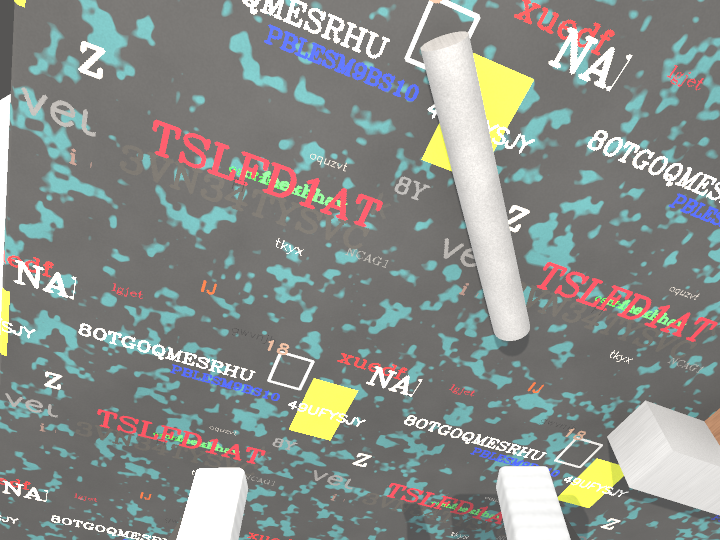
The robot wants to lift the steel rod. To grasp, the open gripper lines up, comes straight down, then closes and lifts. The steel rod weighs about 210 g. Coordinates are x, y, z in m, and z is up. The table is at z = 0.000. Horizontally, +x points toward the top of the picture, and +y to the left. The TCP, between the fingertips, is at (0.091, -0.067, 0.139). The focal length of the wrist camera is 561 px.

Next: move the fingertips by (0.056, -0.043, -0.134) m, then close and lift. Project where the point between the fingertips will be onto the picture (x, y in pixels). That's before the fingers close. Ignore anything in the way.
(500, 22)

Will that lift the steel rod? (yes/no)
no

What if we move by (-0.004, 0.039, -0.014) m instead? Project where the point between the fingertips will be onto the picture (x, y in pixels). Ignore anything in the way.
(192, 432)

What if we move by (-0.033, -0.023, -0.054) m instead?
(444, 387)

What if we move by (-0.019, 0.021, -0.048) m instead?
(295, 370)

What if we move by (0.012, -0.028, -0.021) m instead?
(502, 353)
